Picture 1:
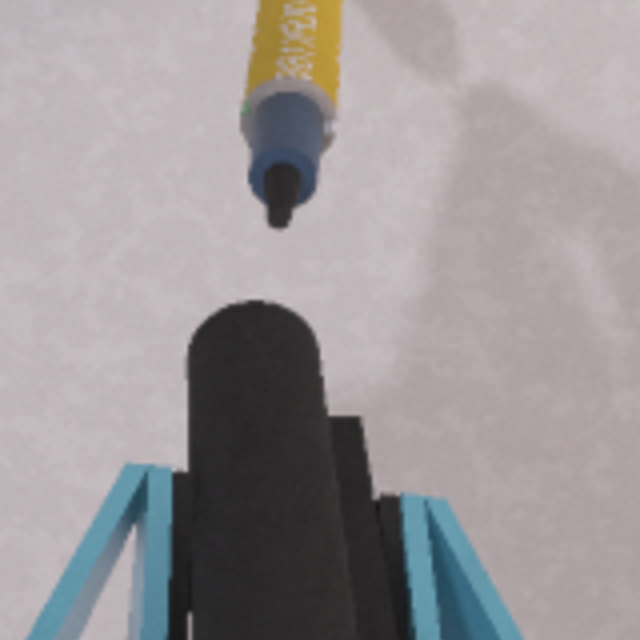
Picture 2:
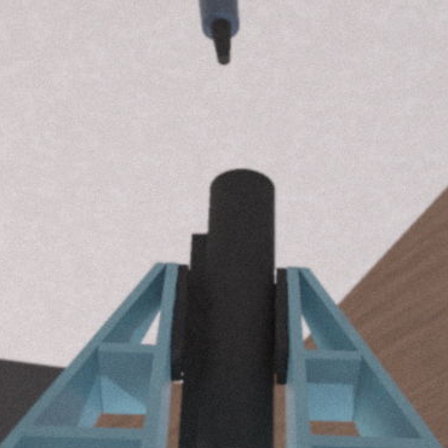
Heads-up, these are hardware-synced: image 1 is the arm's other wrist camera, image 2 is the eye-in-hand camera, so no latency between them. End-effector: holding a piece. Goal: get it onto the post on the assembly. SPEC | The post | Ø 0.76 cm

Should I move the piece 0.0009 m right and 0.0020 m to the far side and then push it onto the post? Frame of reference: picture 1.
Not yet. Swing the piece's back end 6 degrees left, pivoting on its leading end. Then make that move, and slide it straight on.
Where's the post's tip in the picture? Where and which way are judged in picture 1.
[278, 219]
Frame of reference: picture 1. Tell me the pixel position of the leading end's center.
[253, 355]
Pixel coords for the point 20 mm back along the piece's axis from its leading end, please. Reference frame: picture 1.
[264, 517]
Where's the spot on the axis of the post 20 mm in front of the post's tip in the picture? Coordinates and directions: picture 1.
[267, 332]
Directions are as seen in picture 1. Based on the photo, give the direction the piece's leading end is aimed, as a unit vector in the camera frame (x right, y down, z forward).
[-0.05, -0.42, 0.90]
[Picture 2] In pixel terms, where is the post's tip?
[224, 60]
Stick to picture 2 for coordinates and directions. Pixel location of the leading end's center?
[242, 188]
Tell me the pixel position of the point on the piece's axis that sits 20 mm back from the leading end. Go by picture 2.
[239, 293]
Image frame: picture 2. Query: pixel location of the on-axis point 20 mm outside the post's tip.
[232, 148]
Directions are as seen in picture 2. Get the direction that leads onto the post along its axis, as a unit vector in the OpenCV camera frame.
[-0.07, -0.85, 0.53]
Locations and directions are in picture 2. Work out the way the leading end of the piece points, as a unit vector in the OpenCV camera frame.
[0.03, -0.85, 0.53]
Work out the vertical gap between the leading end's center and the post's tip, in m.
0.0269
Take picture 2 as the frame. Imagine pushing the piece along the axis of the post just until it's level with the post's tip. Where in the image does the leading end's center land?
[230, 68]
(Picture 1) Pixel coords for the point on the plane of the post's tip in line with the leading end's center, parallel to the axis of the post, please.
[271, 199]
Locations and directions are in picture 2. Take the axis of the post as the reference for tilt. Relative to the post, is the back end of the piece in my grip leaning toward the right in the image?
No
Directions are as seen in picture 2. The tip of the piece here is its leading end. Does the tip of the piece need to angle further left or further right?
Further left
